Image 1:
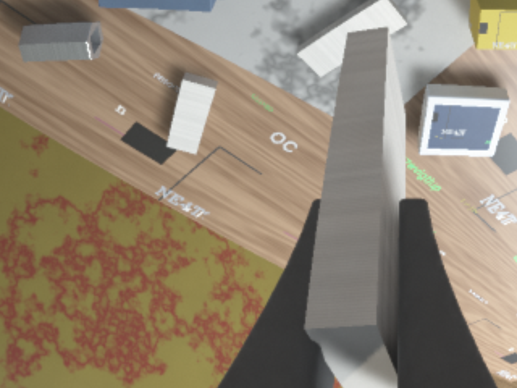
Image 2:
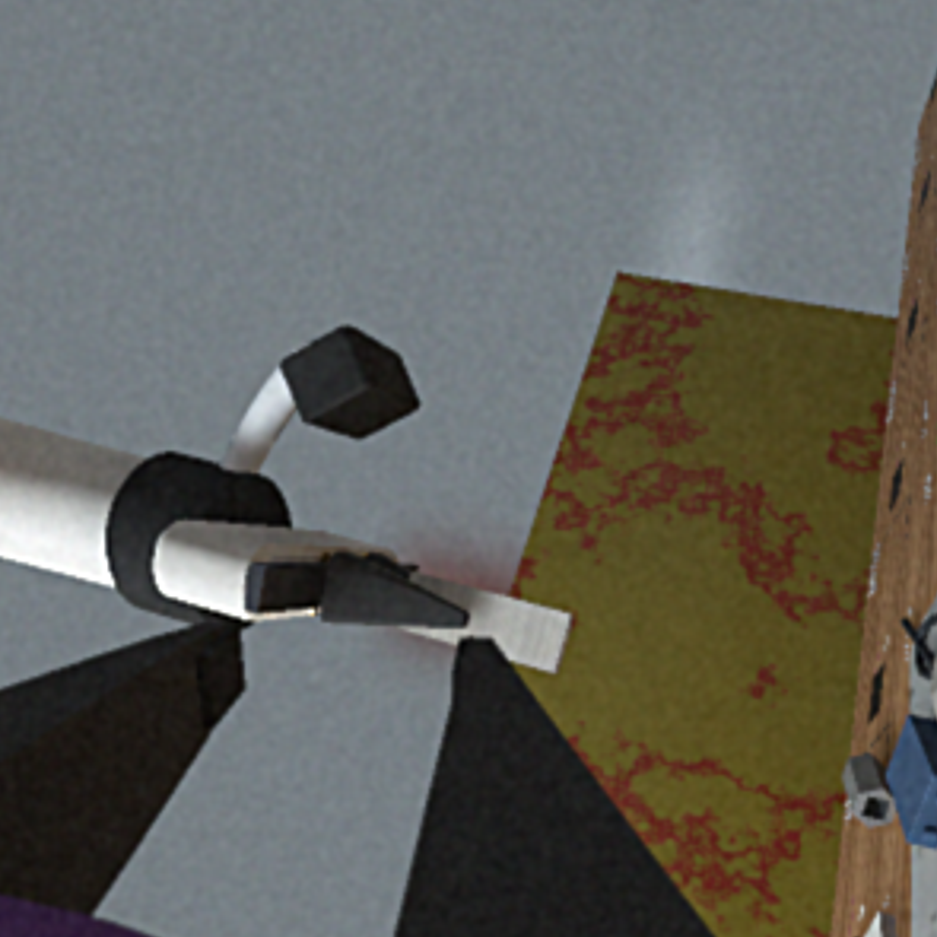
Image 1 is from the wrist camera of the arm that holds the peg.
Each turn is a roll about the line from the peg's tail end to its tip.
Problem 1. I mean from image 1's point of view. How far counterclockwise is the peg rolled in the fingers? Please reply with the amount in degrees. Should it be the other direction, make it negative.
9
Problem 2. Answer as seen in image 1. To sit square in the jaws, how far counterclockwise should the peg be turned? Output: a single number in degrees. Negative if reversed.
-9
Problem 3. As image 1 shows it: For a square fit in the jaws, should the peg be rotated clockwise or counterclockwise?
Clockwise
